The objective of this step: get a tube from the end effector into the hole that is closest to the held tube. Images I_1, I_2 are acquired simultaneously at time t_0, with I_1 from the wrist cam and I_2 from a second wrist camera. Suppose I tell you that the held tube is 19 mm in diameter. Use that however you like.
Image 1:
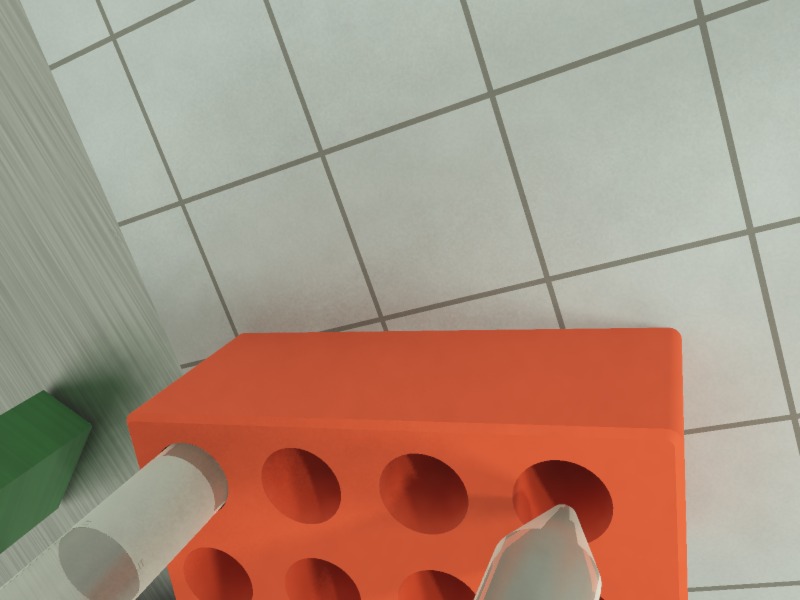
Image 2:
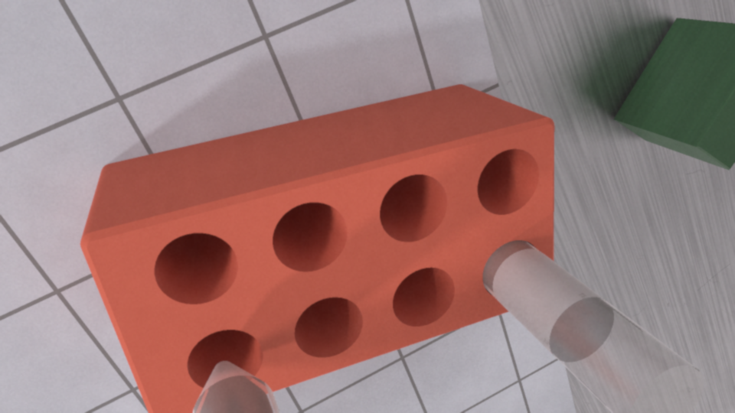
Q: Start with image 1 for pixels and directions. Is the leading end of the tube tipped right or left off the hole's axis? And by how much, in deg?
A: right, 2.9 deg

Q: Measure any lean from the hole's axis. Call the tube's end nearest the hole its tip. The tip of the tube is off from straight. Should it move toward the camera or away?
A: away

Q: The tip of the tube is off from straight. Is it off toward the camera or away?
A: toward
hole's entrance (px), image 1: (561, 503)
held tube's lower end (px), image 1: (564, 514)
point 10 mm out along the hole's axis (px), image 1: (554, 534)
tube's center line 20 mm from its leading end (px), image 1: (541, 585)
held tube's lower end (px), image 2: (223, 368)
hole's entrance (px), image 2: (225, 361)
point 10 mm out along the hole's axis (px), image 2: (229, 385)
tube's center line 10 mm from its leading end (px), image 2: (229, 392)
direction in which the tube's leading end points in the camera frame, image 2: [-0.37, -0.32, 0.87]
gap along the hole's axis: 3.2 mm
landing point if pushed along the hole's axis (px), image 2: (222, 361)
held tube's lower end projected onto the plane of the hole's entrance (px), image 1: (566, 505)

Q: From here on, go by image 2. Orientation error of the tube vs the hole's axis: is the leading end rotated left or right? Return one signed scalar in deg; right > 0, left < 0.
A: -3.3
